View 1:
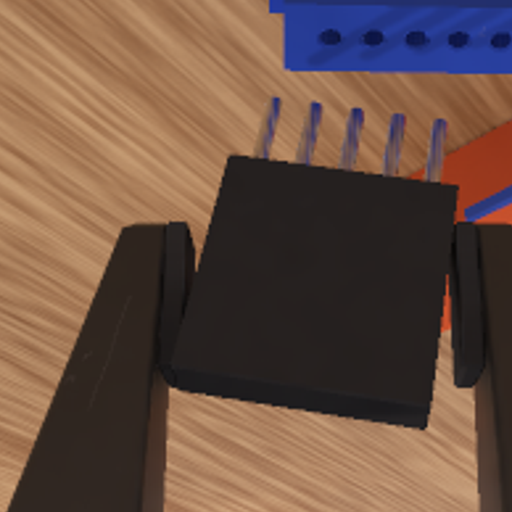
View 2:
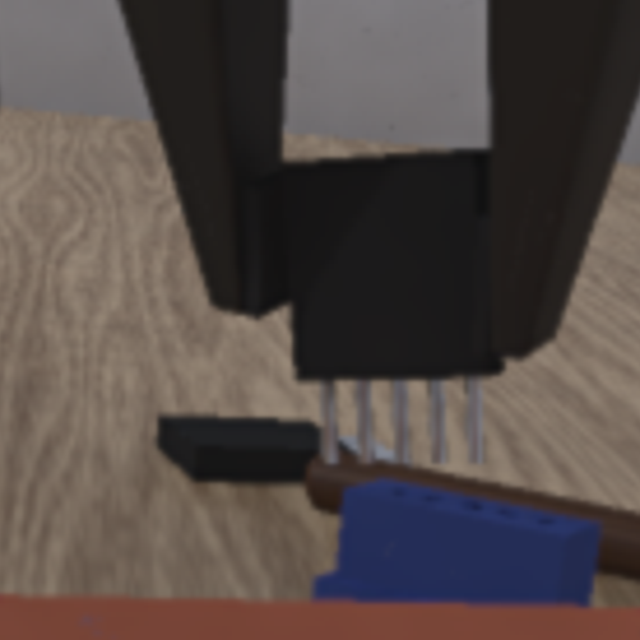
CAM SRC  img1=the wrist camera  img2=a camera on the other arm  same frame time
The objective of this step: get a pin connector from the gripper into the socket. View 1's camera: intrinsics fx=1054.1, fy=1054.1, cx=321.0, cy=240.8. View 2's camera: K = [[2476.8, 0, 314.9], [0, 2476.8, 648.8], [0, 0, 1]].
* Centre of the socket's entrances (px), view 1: (416, 40)
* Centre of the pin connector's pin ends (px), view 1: (356, 112)
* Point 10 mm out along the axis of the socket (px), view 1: (421, 105)
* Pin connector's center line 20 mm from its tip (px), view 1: (329, 250)
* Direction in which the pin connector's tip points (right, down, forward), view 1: [0.17, -0.83, 0.54]
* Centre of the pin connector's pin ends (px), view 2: (403, 463)
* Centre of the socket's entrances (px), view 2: (471, 506)
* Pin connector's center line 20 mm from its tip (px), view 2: (394, 303)
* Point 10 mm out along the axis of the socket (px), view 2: (480, 429)
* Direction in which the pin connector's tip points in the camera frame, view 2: [0.06, 0.98, 0.18]
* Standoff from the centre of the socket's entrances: 5.2 mm
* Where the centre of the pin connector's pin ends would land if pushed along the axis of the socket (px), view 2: (398, 503)
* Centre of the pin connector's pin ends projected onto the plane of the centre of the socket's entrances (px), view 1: (355, 80)

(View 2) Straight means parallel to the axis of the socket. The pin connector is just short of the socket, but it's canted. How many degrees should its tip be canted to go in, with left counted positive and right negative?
+9°

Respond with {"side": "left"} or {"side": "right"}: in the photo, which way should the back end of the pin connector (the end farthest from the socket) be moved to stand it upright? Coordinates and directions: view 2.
{"side": "right"}

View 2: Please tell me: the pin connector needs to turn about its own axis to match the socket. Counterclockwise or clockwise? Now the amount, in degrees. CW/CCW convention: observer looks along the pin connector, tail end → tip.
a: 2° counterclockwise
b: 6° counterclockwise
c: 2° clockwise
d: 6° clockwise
c

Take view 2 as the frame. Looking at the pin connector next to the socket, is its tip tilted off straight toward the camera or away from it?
Its tip is tilted off toward the camera.

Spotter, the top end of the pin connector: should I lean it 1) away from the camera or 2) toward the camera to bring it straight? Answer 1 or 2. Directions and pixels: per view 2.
2

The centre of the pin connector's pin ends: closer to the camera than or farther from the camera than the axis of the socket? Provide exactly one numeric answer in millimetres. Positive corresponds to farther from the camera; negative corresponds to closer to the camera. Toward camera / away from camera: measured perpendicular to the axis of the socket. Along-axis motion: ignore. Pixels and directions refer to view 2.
-3.5

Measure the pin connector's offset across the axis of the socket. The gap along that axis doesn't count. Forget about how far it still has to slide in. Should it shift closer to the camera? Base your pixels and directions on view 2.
No

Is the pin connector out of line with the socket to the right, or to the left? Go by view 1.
left

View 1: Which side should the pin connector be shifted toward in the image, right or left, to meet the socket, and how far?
Right, 7.5 mm
